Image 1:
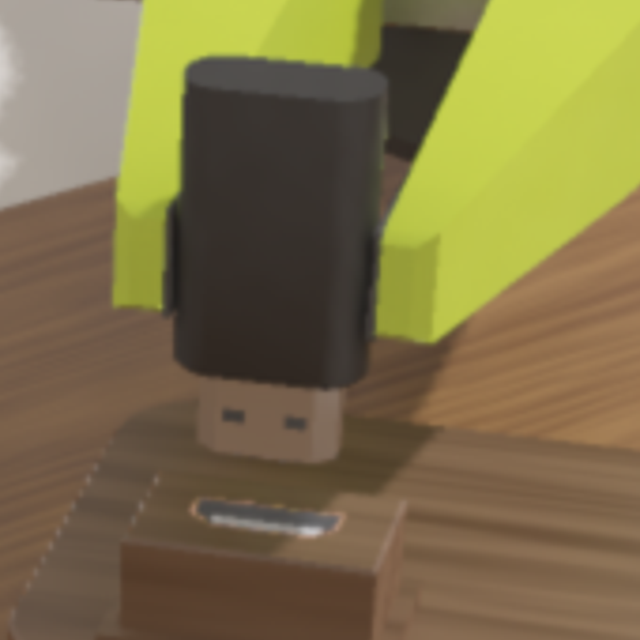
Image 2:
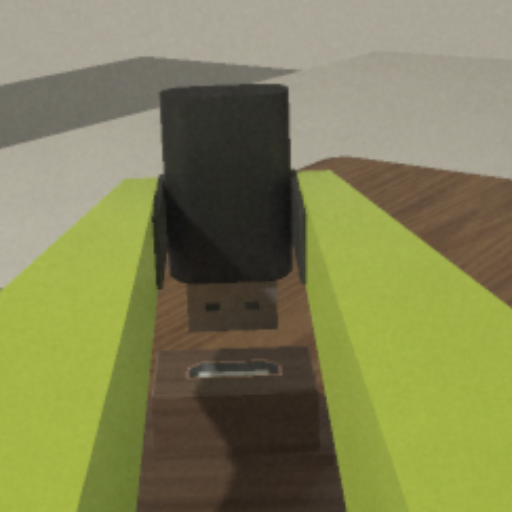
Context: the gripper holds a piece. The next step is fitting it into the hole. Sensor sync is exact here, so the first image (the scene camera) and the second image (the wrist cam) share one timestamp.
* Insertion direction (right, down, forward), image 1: [0.00, 0.81, 0.59]
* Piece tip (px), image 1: [267, 449]
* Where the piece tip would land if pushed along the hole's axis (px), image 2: [234, 368]
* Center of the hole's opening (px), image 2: [233, 369]
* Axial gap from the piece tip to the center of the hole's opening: 8 mm
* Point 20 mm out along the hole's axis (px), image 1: [274, 333]
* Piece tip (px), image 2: [233, 325]
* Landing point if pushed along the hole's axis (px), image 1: [263, 518]
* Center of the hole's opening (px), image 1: [265, 518]
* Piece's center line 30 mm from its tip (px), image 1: [281, 160]
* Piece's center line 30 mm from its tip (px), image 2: [225, 143]
